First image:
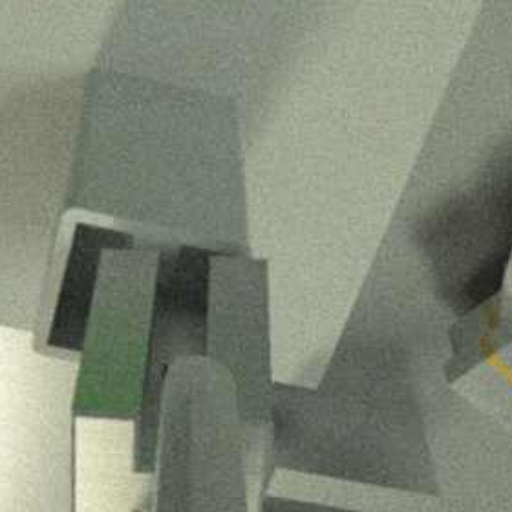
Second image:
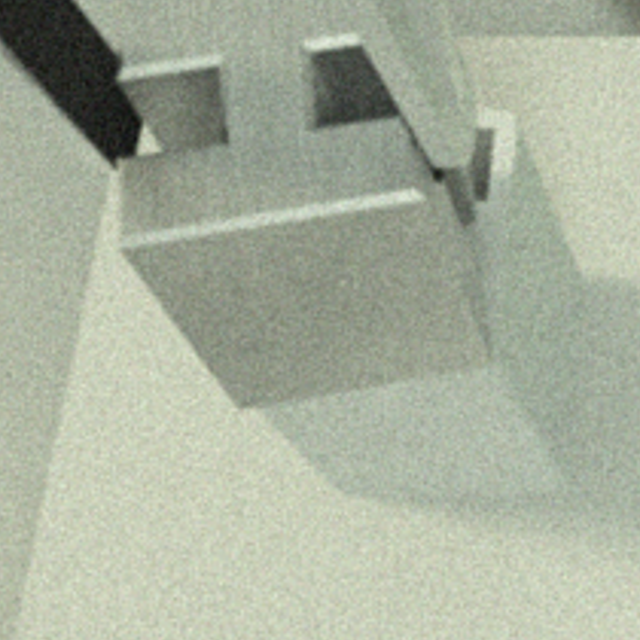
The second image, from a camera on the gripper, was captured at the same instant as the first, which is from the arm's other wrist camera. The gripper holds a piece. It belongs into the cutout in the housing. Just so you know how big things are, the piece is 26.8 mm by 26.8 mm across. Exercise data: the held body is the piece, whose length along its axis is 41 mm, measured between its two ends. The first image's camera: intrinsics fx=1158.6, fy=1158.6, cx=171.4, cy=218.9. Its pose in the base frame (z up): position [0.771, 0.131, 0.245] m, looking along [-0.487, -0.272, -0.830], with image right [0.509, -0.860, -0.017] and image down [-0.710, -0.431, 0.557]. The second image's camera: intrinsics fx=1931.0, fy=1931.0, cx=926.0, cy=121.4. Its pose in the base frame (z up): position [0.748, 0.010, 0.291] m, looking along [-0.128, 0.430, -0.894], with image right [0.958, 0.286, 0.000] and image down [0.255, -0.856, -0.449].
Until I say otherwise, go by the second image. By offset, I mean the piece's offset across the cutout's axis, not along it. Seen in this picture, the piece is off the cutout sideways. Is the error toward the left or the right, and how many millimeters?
Toward the right, 1 mm

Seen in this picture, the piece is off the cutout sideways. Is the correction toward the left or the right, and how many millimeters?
Toward the left, 1 mm

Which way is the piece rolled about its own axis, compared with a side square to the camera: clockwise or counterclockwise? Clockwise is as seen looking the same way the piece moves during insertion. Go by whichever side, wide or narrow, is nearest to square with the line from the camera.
clockwise

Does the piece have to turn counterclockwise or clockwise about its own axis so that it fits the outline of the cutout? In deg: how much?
12° clockwise

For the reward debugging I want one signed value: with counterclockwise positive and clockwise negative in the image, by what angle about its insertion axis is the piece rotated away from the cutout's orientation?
12°

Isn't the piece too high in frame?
No

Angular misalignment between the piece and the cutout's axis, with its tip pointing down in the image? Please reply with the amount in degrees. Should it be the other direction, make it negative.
3

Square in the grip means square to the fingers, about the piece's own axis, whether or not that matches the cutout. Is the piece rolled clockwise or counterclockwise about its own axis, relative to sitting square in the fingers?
counterclockwise

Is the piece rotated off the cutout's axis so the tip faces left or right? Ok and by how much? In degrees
2° left

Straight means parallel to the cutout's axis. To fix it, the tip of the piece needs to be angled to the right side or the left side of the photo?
It needs to be angled to the right side.
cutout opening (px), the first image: [138, 301]
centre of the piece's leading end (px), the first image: [181, 318]
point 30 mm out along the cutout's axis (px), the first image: [130, 425]
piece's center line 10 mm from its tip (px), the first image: [178, 354]
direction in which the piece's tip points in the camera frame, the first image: [0.05, -0.51, 0.86]
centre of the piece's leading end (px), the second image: [360, 279]
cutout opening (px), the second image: [365, 234]
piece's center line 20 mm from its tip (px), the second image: [318, 196]
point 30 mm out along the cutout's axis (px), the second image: [287, 115]
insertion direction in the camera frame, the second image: [0.00, 0.45, 0.89]
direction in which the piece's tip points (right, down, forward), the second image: [-0.04, 0.49, 0.87]
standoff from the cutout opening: 4 mm
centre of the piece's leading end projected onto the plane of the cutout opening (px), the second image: [369, 292]
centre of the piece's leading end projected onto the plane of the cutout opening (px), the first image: [181, 303]
